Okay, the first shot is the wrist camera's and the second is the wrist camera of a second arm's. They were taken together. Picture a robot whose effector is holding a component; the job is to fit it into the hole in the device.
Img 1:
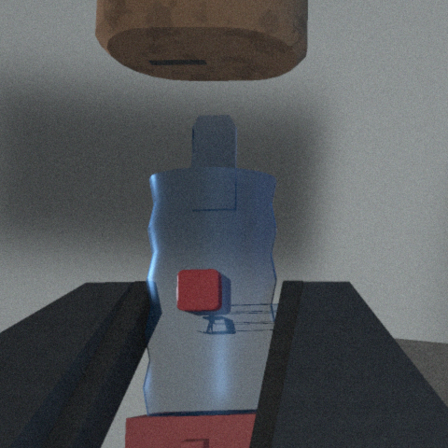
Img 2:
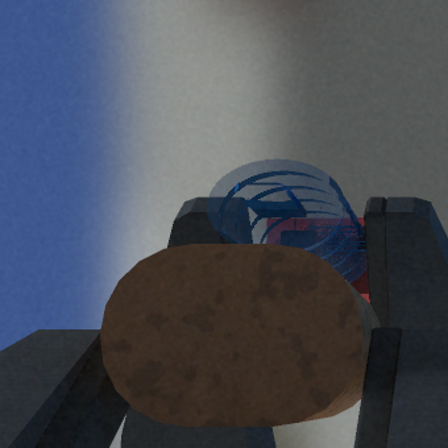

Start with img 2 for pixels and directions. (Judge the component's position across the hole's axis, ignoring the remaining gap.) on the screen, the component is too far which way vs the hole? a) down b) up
b
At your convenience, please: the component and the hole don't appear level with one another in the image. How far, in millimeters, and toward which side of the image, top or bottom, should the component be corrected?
Toward the bottom, 12.3 mm
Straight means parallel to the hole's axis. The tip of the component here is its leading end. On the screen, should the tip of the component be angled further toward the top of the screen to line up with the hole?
No
